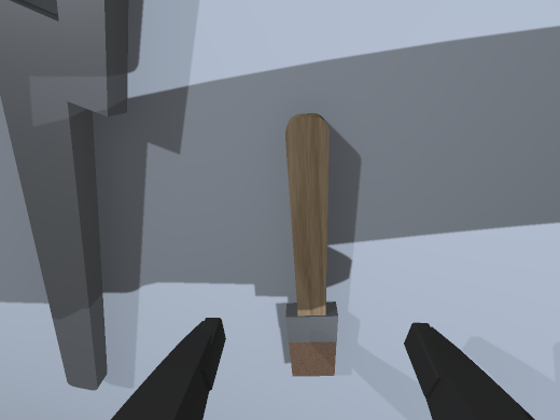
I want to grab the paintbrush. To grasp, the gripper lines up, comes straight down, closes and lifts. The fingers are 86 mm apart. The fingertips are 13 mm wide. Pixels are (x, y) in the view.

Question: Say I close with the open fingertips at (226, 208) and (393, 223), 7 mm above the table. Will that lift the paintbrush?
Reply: Yes.
